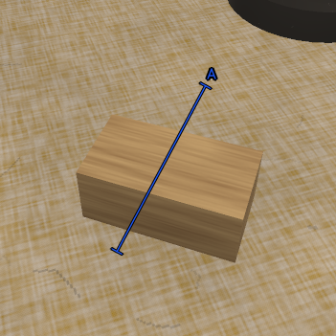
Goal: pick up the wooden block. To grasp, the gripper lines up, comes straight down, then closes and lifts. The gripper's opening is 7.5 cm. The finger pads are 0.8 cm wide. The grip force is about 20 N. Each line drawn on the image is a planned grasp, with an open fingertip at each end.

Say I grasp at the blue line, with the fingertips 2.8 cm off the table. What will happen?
The fingers miss it, and close on air.
